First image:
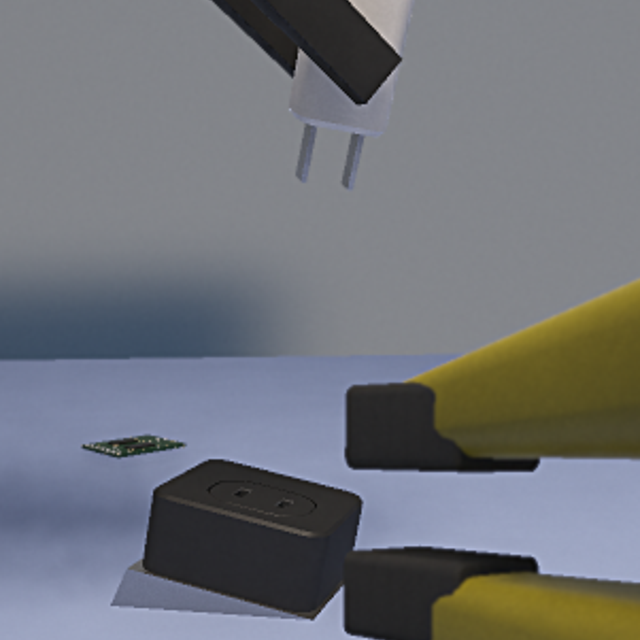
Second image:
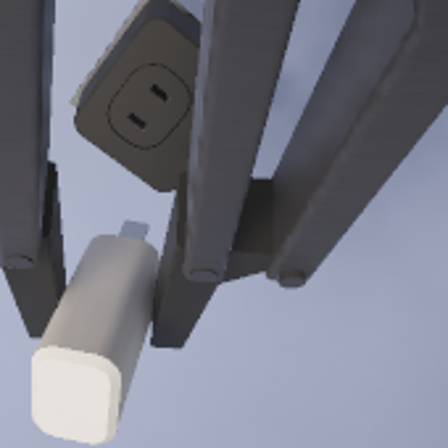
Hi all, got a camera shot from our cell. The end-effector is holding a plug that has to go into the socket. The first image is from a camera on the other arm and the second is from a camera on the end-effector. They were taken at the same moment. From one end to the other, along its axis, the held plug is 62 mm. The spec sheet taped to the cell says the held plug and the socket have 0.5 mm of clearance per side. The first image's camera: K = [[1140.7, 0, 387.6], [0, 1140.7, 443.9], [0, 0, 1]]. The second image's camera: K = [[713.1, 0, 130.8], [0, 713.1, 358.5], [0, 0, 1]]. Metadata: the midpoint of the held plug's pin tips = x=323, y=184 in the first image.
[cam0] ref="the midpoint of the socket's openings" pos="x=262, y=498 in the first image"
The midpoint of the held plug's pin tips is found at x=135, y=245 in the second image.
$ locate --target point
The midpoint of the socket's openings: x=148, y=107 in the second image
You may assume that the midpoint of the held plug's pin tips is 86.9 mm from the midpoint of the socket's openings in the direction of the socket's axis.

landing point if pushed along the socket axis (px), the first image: x=268, y=498
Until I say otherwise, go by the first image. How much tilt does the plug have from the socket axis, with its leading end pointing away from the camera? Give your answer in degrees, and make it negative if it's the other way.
+9
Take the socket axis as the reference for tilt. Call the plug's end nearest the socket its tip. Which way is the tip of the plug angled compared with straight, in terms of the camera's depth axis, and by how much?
Away from the camera, 9°
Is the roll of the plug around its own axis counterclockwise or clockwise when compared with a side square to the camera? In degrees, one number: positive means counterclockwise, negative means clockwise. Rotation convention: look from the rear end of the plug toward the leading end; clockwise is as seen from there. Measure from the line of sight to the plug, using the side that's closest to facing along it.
+17
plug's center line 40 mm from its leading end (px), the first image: x=356, y=24
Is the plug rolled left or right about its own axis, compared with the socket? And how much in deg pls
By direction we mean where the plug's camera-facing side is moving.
right, 33 degrees
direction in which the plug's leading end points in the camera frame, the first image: [-0.22, 0.90, 0.37]
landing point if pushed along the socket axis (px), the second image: x=148, y=112
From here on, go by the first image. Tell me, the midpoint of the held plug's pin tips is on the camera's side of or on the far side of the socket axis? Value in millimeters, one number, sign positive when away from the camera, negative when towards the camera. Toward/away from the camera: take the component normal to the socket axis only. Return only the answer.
0
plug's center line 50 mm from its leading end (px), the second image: x=87, y=366
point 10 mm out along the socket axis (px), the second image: x=147, y=119
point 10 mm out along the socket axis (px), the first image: x=268, y=463
